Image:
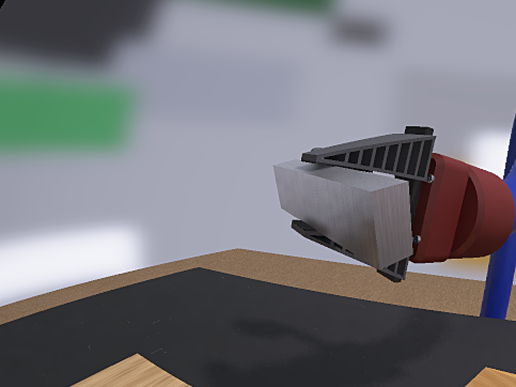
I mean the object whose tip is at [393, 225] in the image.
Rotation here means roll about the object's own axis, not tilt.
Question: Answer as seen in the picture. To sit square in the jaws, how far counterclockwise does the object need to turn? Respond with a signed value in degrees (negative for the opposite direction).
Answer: -20
